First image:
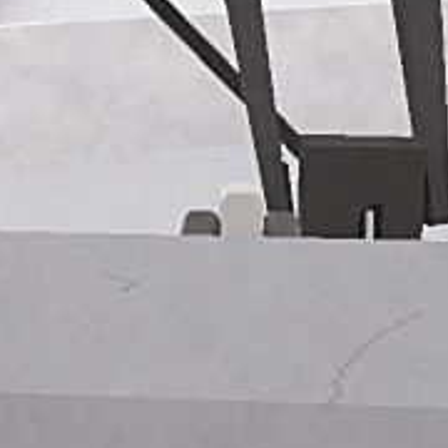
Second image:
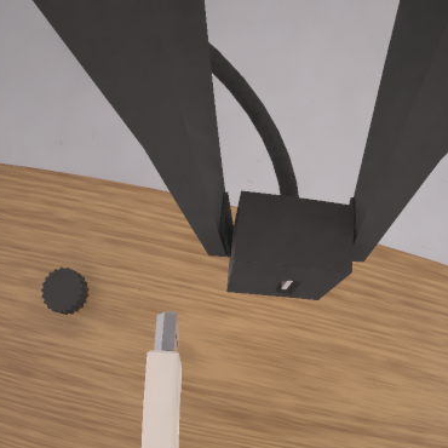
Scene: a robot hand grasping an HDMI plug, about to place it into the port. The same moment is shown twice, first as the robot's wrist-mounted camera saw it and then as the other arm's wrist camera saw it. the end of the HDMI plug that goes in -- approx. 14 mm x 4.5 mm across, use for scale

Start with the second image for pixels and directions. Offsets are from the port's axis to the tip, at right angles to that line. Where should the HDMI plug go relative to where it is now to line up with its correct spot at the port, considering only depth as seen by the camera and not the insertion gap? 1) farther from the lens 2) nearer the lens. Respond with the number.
1

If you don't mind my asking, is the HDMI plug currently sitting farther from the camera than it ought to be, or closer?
closer

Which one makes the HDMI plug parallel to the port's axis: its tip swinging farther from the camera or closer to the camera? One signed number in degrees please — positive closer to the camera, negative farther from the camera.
9.7

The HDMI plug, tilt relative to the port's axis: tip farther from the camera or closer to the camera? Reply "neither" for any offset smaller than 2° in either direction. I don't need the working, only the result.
Farther

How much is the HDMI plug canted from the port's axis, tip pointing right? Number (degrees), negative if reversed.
-1.4
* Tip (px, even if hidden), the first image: (237, 222)
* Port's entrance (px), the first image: (370, 237)
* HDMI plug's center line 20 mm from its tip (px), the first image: (239, 229)
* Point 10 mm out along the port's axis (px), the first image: (376, 250)
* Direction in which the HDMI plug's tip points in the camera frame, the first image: [0.05, 0.02, 1.00]
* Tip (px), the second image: (168, 321)
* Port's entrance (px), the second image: (287, 287)
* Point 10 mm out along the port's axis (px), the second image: (284, 326)
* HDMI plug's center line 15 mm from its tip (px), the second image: (163, 385)
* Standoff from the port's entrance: 11.7 mm
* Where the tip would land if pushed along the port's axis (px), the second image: (173, 272)
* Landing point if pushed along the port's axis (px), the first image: (237, 209)

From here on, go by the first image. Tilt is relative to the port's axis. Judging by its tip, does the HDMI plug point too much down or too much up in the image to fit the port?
down

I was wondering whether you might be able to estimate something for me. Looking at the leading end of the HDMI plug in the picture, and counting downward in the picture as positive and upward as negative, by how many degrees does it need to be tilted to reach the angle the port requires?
-9.7°
